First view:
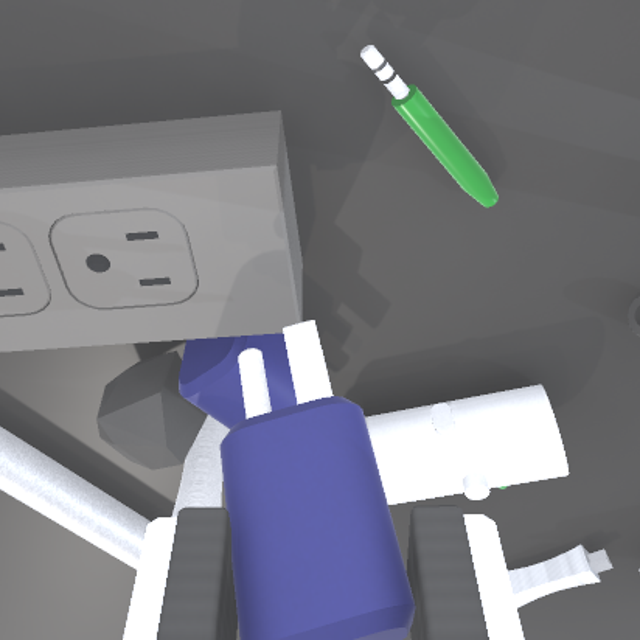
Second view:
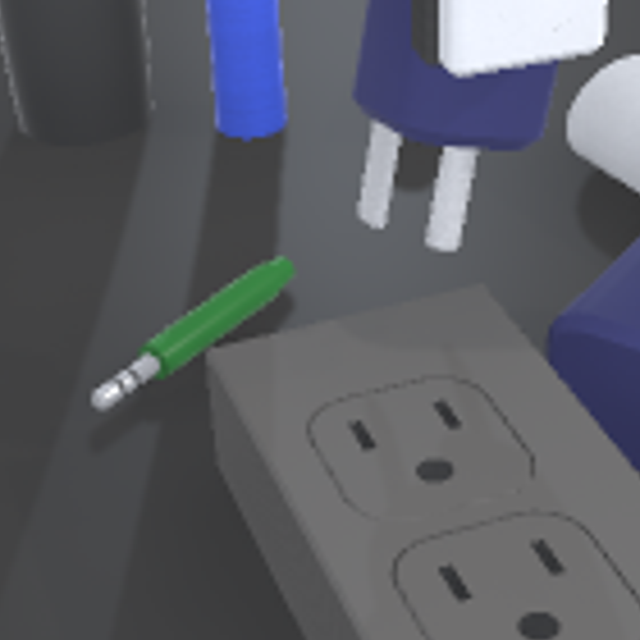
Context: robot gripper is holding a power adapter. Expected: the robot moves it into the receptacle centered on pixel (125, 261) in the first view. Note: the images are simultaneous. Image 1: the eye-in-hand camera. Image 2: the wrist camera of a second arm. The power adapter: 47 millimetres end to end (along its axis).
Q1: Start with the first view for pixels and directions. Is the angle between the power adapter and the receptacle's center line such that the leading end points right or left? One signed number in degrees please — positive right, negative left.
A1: -15.5
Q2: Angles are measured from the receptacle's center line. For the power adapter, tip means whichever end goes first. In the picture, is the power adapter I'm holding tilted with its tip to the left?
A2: Yes
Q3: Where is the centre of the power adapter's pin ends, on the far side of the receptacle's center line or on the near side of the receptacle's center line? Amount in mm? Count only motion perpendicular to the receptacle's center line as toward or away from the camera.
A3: far side, 2.7 mm
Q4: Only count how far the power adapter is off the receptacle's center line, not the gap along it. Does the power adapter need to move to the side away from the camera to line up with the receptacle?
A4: No
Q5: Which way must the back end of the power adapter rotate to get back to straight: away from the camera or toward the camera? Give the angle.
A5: Toward the camera, 12.2°
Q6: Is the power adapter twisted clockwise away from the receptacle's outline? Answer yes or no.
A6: No
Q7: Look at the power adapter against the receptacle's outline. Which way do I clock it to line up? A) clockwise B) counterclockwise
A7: A
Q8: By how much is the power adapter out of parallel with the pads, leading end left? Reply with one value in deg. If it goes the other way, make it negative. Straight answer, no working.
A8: 11.9
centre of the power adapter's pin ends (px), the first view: [278, 345]
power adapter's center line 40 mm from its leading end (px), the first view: [325, 595]
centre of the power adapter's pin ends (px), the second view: [423, 235]
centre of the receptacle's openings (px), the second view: [418, 445]
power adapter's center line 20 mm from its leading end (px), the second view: [449, 98]
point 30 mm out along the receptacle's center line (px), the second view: [417, 256]
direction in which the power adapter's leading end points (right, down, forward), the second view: [-0.15, 0.88, 0.45]
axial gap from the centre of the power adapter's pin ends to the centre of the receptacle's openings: 12.6 mm
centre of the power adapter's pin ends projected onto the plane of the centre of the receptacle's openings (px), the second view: [423, 308]
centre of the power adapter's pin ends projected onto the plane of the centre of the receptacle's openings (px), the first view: [280, 297]
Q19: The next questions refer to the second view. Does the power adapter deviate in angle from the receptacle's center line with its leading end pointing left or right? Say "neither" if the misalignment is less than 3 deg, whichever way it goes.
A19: left
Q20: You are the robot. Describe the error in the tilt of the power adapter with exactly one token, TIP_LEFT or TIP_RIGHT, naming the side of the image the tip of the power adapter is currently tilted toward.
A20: TIP_LEFT
